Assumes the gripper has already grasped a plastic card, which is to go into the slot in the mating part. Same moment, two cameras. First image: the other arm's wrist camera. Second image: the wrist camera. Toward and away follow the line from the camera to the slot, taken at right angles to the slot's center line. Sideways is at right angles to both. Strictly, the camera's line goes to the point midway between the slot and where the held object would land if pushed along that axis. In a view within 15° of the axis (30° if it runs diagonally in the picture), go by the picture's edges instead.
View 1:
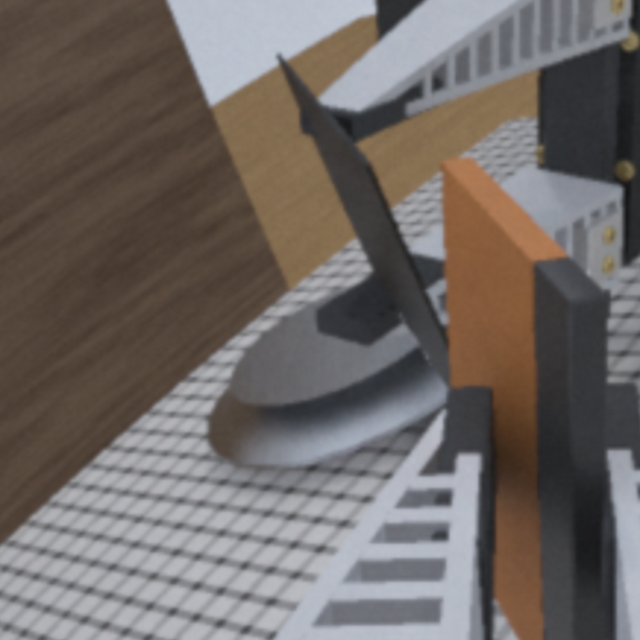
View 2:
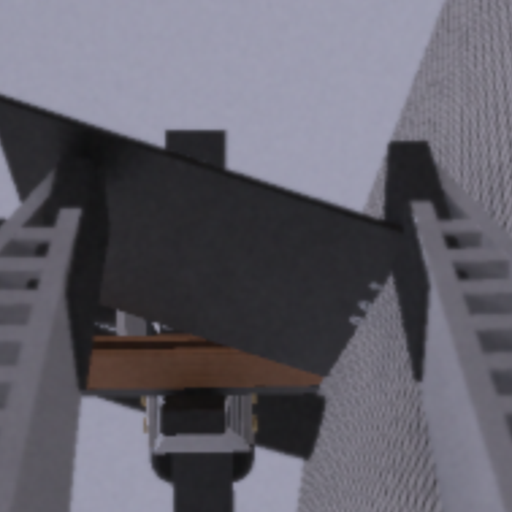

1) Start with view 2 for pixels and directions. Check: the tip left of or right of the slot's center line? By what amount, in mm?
right, 0.2 mm
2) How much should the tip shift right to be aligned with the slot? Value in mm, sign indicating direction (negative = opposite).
-0.2
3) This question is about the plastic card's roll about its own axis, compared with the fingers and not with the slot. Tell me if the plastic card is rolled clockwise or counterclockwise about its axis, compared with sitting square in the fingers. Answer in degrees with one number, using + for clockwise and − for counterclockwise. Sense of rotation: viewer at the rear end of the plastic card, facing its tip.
+18.9
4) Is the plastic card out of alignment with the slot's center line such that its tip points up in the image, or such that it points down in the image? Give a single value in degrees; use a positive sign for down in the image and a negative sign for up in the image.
+0.2
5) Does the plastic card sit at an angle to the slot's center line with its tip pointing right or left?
left
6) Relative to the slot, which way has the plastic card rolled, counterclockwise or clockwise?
clockwise
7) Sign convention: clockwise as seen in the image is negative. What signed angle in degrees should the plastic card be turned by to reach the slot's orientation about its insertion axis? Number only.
18.9
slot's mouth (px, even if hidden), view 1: [463, 361]
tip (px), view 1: [441, 329]
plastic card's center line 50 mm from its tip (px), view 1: [366, 224]
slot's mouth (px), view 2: [188, 344]
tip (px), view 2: [188, 331]
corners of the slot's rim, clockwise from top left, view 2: [54, 342], [324, 338], [324, 345], [53, 350]
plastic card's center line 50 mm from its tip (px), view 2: [191, 252]
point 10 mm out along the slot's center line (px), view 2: [187, 332]
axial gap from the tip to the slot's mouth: 11.1 mm
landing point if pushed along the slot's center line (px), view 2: [190, 344]
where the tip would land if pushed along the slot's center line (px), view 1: [463, 362]
